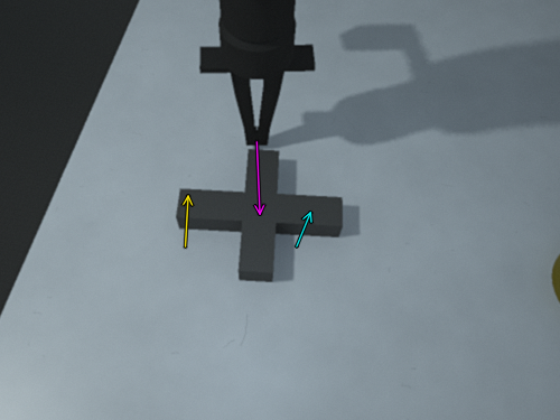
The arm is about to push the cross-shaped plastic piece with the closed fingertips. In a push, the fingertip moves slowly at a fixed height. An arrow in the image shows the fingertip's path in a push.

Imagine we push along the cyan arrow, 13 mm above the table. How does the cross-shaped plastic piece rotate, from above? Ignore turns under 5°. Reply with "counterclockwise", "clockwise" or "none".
counterclockwise
